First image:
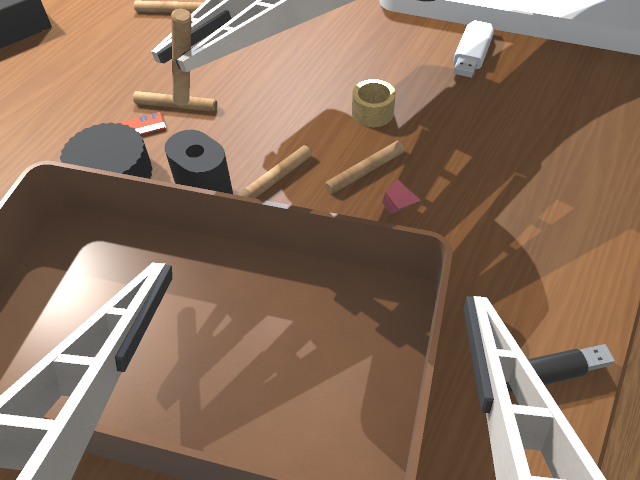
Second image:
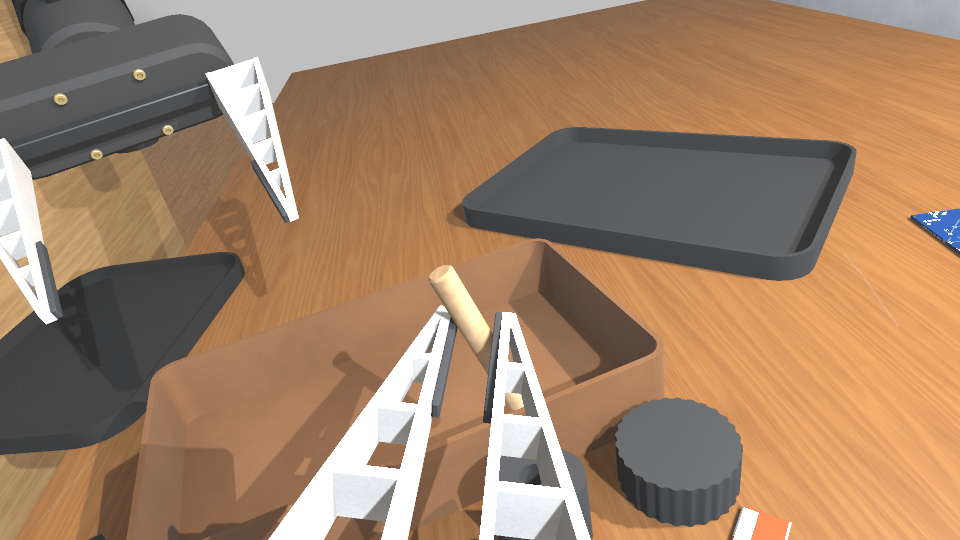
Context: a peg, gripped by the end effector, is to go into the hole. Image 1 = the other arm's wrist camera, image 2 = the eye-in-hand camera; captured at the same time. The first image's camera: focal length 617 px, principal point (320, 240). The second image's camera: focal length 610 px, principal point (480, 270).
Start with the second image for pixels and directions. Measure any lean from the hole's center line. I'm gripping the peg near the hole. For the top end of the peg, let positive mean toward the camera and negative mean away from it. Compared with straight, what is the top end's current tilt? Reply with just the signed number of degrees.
-2
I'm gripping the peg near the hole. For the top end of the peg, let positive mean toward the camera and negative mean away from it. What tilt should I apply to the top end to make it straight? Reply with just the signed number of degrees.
2
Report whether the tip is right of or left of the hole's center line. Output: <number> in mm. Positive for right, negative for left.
0.0
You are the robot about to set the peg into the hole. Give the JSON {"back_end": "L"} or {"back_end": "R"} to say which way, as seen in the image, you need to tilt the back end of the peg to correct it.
{"back_end": "R"}
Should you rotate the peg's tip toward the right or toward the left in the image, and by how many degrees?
Toward the left, 17°
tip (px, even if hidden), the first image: (180, 100)
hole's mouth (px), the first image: (194, 151)
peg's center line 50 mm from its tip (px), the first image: (181, 15)
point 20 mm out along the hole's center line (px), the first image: (186, 119)
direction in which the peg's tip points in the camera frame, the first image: [-0.20, 0.44, 0.88]
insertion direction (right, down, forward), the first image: [0.02, 0.61, 0.79]
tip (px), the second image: (519, 402)
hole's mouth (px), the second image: (532, 475)
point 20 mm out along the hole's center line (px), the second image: (524, 431)
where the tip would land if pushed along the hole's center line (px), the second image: (532, 473)
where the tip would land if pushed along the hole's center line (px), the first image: (194, 151)
